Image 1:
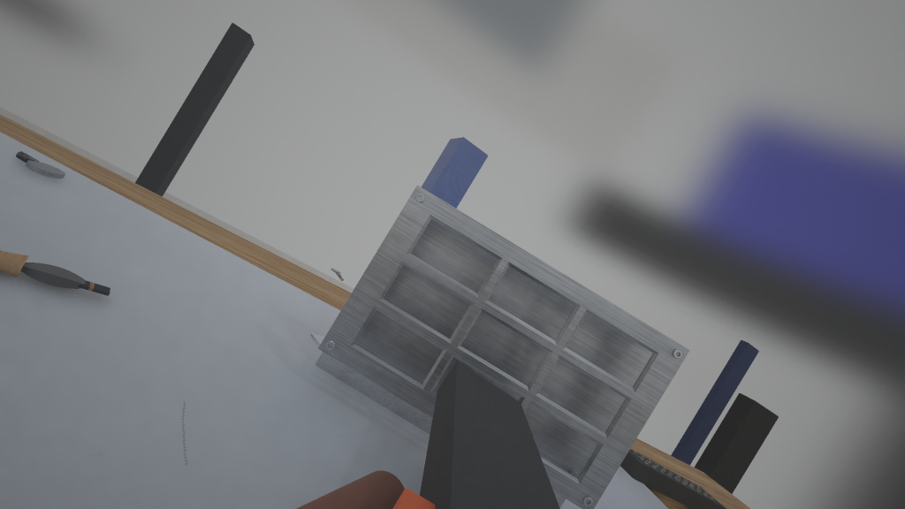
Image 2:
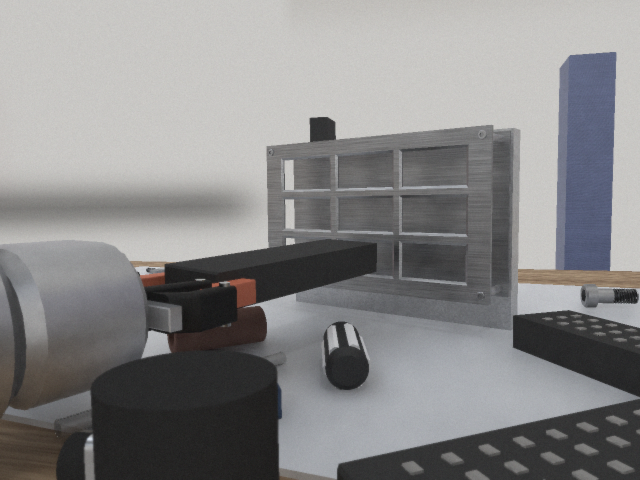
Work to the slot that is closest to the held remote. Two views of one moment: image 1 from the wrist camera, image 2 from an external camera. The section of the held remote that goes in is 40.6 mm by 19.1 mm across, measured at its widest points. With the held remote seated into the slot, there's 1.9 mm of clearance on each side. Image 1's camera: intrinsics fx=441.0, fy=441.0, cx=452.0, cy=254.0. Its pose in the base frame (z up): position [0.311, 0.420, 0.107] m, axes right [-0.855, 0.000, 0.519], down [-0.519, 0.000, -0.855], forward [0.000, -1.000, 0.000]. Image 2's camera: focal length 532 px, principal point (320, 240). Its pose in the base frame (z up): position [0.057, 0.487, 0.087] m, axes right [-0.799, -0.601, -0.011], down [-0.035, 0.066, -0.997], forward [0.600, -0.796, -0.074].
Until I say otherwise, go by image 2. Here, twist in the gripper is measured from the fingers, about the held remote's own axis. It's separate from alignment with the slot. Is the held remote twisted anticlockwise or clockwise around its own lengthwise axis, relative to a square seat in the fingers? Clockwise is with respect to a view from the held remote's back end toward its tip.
Clockwise

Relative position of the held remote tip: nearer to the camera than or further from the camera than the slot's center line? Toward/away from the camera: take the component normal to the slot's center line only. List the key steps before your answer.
Image 2: tip at (352, 254), slot at (363, 257)
Image 1: tip at (478, 395), slot at (477, 395)
Let g be the gap along the axis, d the offset away from image 2's camera, and s the offset downward in image 2
s ≈ -3.5 mm
In image 2 it looks 7.4 mm out along the axis: 0.54 g + 0.84 d + 0.01 s = 7.4
In image 1 it looks 0.4 mm out along the axis: 0.31 g - 0.48 d + 0.82 s = 0.4
Solving: g = 12.2 mm, d = 1.0 mm
So: Further

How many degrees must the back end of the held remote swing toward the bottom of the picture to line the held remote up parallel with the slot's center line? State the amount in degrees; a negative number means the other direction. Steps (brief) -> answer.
Tip at (352, 254)
50 mm back along its center line: (306, 263)
If it were straight, that would be at (307, 261)
The difference has a component of 2.1 px toward the bottom of the picture
At about 1.63 px/mm, that's 2.1 / 1.63 = 1.3 mm
Its back end leans asin(1.3 / 50) = 1° that way, so its tip points toward the top of the picture
So: -1

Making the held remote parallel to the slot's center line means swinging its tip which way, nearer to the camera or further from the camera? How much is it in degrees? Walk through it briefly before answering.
Tip at (352, 254)
50 mm back along its center line: (306, 263)
If it were straight, that would be at (307, 261)
The difference has a component of 0.9 px further from the camera
At about 1.27 px/mm, that's 0.9 / 1.27 = 0.7 mm
Its back end leans asin(0.7 / 50) = 1° that way, so its tip points nearer to the camera
So: Further, 1°

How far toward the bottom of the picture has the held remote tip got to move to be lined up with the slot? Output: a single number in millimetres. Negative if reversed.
3.5

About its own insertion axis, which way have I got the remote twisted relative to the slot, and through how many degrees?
Clockwise, through 2 degrees.

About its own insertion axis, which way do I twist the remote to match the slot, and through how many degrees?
Counterclockwise, through 2 degrees.
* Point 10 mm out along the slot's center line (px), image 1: (478, 400)
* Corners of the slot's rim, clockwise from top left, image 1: (454, 357), (521, 398), (500, 432), (433, 392)
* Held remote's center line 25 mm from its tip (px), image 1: (480, 413)
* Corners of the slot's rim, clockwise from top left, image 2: (337, 240), (391, 242), (391, 276), (338, 271)
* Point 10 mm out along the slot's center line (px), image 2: (355, 259)
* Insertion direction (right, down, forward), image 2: [0.60, -0.07, 0.80]
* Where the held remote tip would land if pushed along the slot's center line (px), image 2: (361, 253)
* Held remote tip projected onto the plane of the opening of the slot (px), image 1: (477, 388)
